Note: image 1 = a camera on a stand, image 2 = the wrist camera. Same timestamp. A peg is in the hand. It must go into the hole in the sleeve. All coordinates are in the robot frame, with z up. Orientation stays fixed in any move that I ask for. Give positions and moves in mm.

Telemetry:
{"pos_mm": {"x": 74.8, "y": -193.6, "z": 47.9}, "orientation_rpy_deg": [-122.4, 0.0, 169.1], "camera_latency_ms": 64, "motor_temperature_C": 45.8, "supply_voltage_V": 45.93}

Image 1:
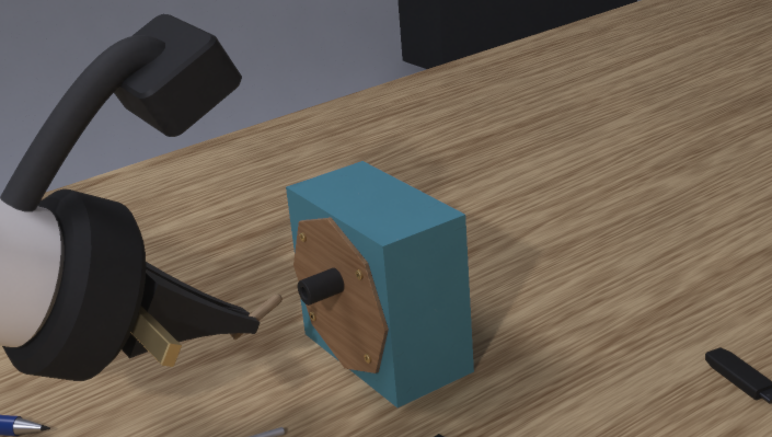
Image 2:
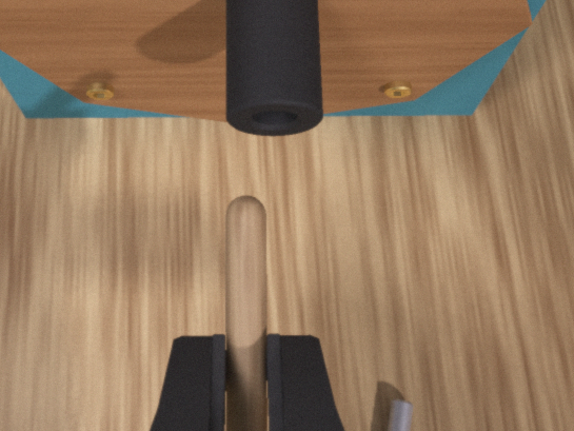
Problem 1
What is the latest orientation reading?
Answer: [-122.4, 0.0, 169.1]

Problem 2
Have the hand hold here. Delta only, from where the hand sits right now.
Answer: {"x": 0.0, "y": 0.0, "z": 0.0}
